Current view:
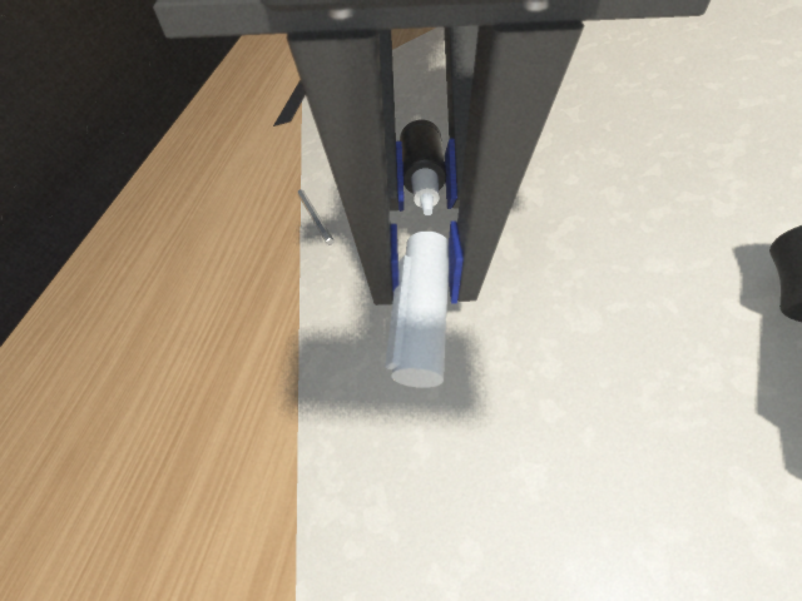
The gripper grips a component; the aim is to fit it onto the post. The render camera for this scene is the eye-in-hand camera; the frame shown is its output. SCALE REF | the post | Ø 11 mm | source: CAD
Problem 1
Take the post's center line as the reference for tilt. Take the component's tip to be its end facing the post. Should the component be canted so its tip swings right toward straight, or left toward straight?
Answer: Left
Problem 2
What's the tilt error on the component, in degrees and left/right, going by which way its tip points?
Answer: 8.0° right
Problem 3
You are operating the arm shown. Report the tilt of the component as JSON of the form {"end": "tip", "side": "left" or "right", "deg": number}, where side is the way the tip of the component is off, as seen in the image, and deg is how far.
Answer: {"end": "tip", "side": "right", "deg": 8.0}
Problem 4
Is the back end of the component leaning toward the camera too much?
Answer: No
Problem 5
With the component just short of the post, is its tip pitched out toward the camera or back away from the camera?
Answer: Out toward the camera
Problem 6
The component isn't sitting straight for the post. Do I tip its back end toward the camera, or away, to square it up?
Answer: Toward
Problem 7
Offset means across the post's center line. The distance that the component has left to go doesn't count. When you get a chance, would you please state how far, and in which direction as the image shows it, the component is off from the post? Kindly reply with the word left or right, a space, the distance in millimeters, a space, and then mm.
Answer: left 1.2 mm
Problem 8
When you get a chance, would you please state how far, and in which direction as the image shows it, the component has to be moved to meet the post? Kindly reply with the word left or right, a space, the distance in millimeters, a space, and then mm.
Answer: right 1.2 mm
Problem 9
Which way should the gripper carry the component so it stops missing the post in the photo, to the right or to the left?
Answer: It should carry it to the right.
